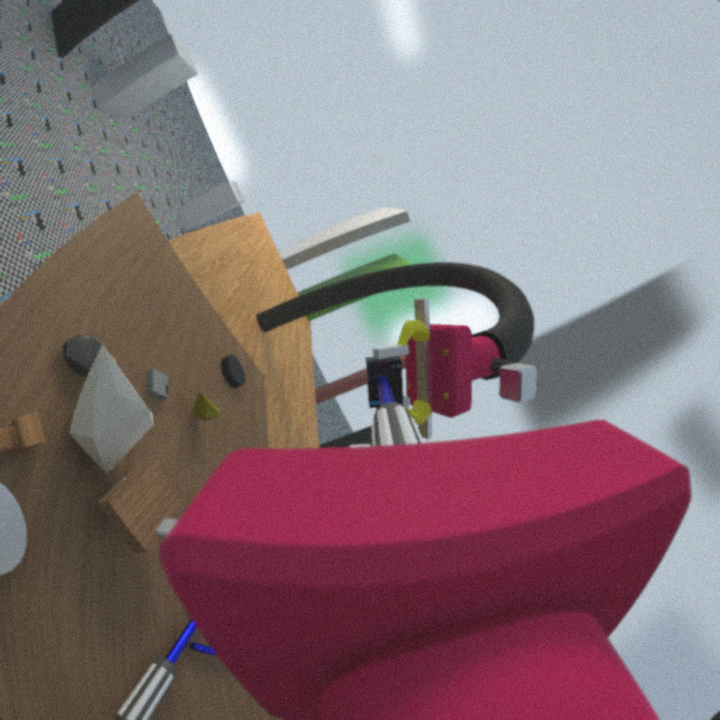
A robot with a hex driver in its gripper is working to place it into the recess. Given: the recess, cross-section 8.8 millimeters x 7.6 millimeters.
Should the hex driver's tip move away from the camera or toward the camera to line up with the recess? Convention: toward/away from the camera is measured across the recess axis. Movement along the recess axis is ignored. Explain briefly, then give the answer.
Tip at (382, 381), recess at (379, 385)
Gap along the axis ≈ 3.5 mm
Pushed straight in, it lands at (382, 380)
Its miss has a component of 3.7 px toward the camera
Scale that way ≈ 1.38 px/mm
Offset = 3.7 / 1.38 = 2.7 mm
Answer: Away
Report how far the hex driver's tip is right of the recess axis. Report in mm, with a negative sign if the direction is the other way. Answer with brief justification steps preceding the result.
Tip at (382, 381), recess at (379, 385)
Gap along the axis ≈ 3.5 mm
Pushed straight in, it lands at (382, 380)
Its miss has a component of 4.3 px right
Scale that way ≈ 1.43 px/mm
Offset = 4.3 / 1.43 = 3.0 mm
Answer: +3.0
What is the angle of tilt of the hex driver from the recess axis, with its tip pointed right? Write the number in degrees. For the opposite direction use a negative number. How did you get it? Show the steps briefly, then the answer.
Tip at (382, 381)
50 mm back along its center line: (387, 401)
If it were straight, that would be at (390, 403)
The difference has a component of 2.6 px left
At about 1.87 px/mm, that's 2.6 / 1.87 = 1.4 mm
Its tail end leans asin(1.4 / 50) = 2° that way, so its tip points right
Answer: +2
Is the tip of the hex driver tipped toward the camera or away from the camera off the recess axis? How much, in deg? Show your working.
If it were straight, the hex driver would be seen about 15° from end-on
It's seen about 13° from end-on
Its tail end leans 15 - 13 = 2° toward the camera, so its tip points away from the camera
Answer: 2° away
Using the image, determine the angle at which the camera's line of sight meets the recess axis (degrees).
15
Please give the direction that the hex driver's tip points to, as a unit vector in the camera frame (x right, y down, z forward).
[0.02, -0.15, 0.99]
